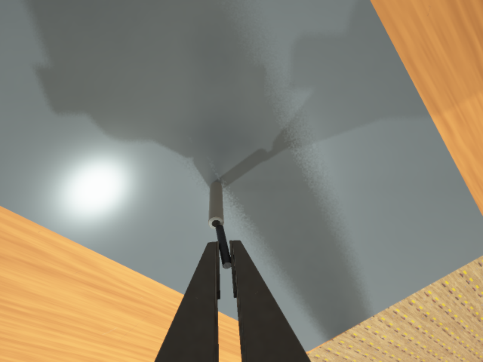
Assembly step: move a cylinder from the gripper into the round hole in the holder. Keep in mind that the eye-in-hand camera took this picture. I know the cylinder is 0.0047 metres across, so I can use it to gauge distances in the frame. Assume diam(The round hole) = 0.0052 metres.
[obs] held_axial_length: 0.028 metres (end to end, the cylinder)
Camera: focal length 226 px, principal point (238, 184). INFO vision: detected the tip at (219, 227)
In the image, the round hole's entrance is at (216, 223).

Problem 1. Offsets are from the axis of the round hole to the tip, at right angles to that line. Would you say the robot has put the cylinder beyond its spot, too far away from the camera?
Yes
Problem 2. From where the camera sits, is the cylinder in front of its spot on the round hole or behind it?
behind
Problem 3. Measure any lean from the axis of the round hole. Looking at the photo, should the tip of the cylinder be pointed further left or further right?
It should be pointed further right.
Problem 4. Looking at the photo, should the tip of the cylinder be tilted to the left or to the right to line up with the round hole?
To the right.
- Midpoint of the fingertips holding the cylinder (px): (224, 243)
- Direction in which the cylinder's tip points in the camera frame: [-0.20, -0.48, 0.85]
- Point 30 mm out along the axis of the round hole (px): (216, 264)
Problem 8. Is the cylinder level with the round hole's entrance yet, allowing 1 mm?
Yes
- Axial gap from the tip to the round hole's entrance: 0 mm
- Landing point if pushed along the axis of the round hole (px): (219, 227)
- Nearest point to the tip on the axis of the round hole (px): (216, 224)
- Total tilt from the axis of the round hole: 7°
